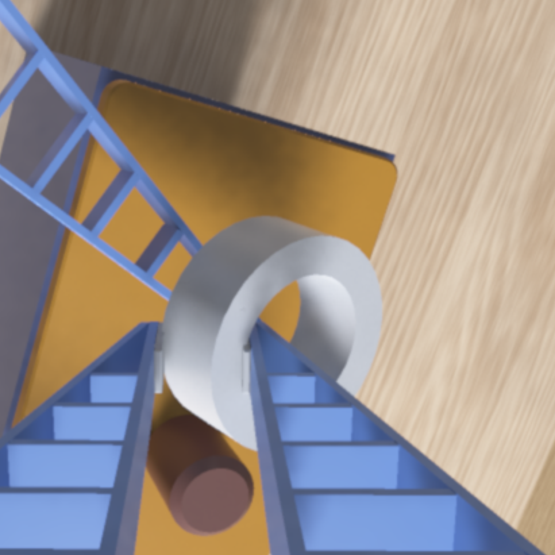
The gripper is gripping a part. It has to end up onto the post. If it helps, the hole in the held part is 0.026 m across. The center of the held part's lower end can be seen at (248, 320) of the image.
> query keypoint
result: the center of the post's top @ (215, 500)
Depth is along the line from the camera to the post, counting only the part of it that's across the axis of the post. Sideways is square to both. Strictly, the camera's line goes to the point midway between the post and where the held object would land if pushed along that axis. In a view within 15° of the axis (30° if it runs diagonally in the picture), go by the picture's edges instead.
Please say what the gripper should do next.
Tilt the part's rear end 13° to the left and 14° nearer to the camera, pivoting on its leading end. Move the part 27.6 mm to the left and 34.9 mm further from the camera. Then slide it straight on.
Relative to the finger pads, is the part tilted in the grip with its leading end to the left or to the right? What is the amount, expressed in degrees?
left, 37°
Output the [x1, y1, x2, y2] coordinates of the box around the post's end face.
[181, 468, 248, 532]
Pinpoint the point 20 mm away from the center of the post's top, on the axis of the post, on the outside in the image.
(248, 551)
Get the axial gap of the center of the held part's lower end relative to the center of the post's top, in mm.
12.8 mm
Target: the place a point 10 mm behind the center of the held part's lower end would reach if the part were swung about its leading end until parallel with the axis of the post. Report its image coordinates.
(268, 337)
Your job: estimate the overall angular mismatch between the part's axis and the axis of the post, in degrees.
19°
